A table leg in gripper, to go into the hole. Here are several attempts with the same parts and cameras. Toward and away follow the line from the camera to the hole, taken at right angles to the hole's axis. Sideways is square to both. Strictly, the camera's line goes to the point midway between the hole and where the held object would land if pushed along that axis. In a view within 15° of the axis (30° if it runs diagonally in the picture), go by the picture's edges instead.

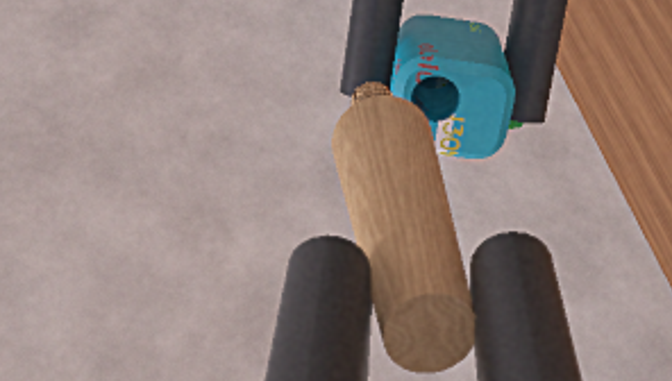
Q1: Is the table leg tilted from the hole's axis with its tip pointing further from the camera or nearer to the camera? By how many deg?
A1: nearer, 1°

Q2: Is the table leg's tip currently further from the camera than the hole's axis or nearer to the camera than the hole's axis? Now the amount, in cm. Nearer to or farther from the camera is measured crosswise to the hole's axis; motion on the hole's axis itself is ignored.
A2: 0.0 cm
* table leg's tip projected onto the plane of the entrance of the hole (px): (372, 97)
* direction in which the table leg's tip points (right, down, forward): [-0.14, -0.38, 0.92]

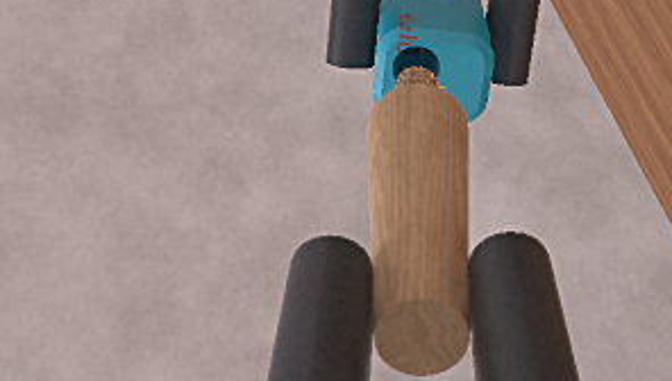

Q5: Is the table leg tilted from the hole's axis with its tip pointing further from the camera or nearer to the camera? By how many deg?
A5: 0°

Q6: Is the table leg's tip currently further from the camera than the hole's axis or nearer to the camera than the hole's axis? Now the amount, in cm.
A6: 0.0 cm
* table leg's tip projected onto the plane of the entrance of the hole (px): (416, 68)
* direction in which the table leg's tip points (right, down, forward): [-0.01, -0.42, 0.91]

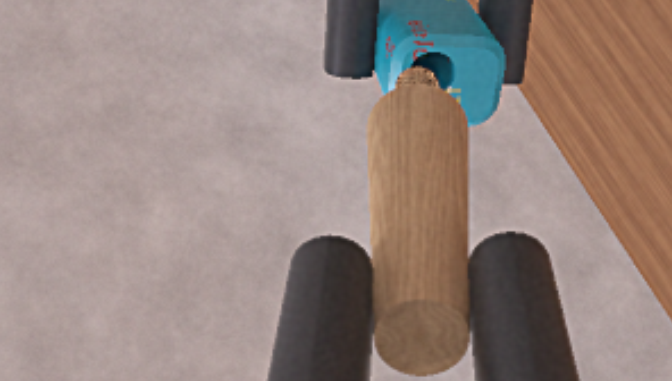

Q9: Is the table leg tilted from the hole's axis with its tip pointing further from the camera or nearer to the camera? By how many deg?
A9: further, 4°

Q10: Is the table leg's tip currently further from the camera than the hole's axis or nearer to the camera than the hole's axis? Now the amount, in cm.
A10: nearer, 0.4 cm
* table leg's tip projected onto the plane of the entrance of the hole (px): (408, 68)
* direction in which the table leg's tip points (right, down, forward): [-0.01, -0.42, 0.91]

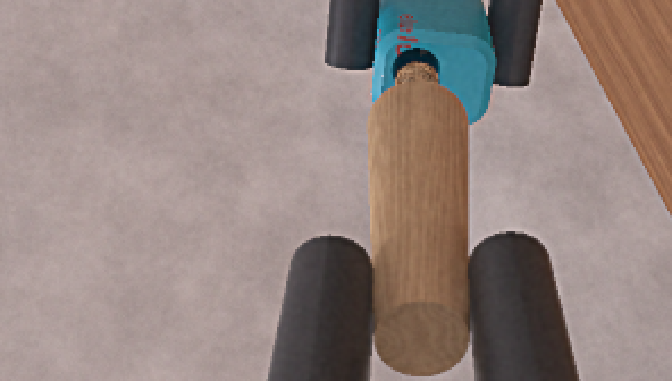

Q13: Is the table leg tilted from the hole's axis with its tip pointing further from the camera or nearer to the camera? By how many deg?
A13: 0°

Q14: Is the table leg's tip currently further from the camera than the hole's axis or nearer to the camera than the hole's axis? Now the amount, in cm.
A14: 0.0 cm
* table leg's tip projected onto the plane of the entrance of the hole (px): (416, 70)
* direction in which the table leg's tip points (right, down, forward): [-0.01, -0.44, 0.90]

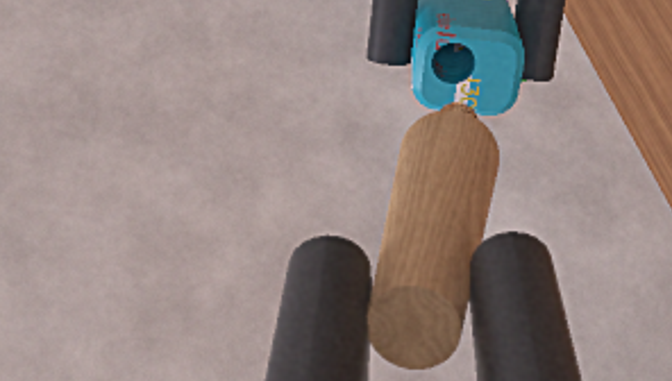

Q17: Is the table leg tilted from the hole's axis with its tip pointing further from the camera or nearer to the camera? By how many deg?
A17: further, 7°

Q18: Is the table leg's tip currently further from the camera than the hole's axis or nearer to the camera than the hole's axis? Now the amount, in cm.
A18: further, 0.3 cm
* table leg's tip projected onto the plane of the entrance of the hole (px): (451, 73)
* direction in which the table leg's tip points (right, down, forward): [0.11, -0.32, 0.94]
